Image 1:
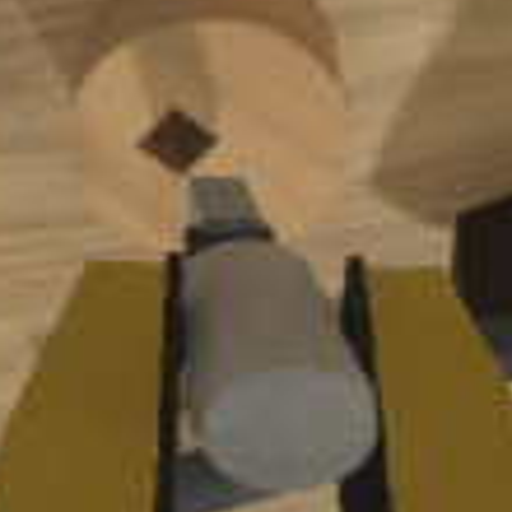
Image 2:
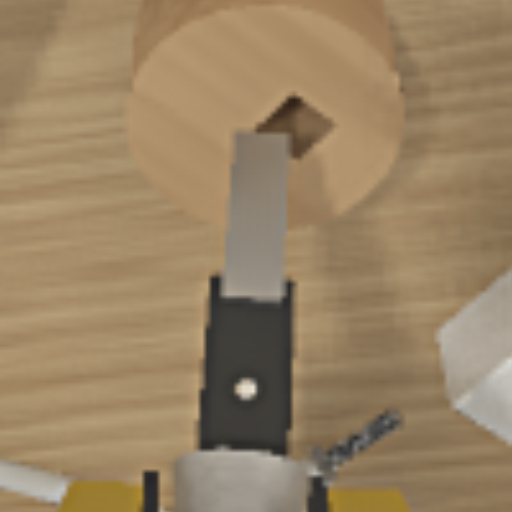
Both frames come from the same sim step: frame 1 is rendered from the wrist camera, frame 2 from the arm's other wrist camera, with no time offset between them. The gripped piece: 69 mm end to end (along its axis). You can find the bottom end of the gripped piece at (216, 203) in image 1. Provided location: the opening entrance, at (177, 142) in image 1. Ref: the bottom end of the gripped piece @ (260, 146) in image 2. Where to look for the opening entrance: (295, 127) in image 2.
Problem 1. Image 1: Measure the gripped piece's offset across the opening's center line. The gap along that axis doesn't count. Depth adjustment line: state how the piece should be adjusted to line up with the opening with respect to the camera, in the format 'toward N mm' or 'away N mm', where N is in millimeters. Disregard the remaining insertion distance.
toward 3.2 mm

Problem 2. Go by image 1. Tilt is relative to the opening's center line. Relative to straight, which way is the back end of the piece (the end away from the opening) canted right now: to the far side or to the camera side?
Camera side

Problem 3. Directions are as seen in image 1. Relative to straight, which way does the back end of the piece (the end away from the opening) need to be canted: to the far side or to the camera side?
Far side

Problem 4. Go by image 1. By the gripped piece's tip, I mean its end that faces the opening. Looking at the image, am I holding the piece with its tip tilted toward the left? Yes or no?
Yes

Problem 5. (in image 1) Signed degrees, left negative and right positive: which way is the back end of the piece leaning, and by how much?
+3°

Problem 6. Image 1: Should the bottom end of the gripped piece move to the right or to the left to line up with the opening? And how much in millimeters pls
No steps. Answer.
4.3 mm left

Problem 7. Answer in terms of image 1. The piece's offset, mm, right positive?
4.3 mm

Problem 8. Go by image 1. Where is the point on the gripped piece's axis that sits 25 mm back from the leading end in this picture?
(235, 263)

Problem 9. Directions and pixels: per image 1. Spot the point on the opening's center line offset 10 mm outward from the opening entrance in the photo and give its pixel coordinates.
(176, 190)

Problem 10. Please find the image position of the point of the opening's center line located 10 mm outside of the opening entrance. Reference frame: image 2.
(299, 182)

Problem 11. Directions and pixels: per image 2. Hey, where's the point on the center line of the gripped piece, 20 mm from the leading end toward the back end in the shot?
(250, 316)

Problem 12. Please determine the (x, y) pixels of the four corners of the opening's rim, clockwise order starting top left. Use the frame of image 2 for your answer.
(253, 129), (293, 93), (337, 125), (297, 160)

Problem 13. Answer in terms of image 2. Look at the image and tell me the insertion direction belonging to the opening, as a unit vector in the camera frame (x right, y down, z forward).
[0.02, -0.46, 0.89]

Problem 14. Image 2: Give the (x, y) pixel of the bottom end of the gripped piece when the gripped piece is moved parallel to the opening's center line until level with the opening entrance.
(259, 104)

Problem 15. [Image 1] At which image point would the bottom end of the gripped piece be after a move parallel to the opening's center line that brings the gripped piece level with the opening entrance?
(215, 166)

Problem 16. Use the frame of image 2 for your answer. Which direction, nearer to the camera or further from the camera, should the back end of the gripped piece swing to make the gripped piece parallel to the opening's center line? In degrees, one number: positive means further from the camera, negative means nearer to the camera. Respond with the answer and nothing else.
-20
